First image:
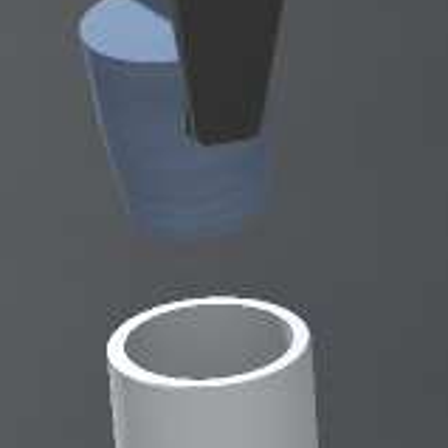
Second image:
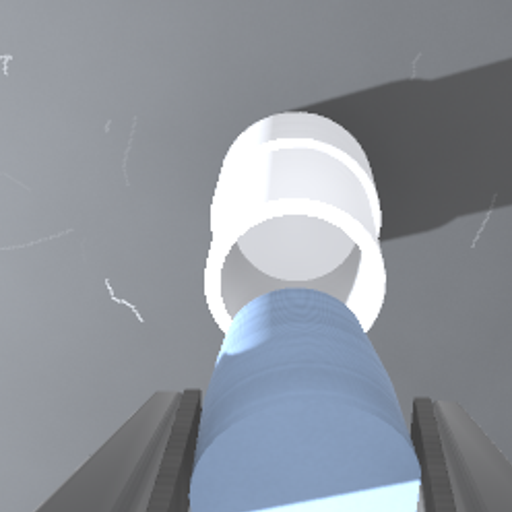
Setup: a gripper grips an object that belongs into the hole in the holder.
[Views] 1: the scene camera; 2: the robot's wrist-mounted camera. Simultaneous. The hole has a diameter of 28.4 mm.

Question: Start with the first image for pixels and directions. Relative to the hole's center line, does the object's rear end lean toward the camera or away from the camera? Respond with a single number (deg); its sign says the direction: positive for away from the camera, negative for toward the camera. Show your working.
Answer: If it were straight, the object would be seen about 65° from end-on
It's seen about 61° from end-on
Its rear end leans 65 - 61 = 4° toward the camera, so its leading end points away from the camera
Answer: -4
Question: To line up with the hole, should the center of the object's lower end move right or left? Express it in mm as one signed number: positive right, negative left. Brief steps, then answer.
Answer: Leading end at [199, 204], hole at [209, 340]
Gap along the axis ≈ 25.4 mm
Pushed straight in, it lands at [209, 340]
Its miss has a component of 0.0 px right
Scale that way ≈ 6.01 px/mm
Offset = 0.0 / 6.01 = 0.0 mm
Answer: 0.0
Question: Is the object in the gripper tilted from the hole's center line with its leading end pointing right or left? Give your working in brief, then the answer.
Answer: Leading end at [199, 204]
20 mm back along its center line: [183, 97]
If it were straight, that would be at [190, 92]
The difference has a component of 7.4 px left
At about 6.21 px/mm, that's 7.4 / 6.21 = 1.2 mm
Its rear end leans asin(1.2 / 20) = 3° that way, so its leading end points right
Answer: right
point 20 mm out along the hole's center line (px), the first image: [201, 233]
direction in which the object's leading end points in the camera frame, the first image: [0.04, 0.85, 0.52]
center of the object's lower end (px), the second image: [294, 349]
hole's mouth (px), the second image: [295, 285]
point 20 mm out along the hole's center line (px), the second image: [295, 334]
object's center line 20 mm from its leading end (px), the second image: [301, 426]
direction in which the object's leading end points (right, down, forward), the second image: [-0.08, -0.51, 0.86]
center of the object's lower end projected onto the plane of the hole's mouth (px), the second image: [295, 285]
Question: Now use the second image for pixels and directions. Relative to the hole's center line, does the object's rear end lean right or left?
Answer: right
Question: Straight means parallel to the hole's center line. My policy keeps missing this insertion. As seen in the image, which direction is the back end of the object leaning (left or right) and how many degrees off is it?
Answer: Right, 3 degrees
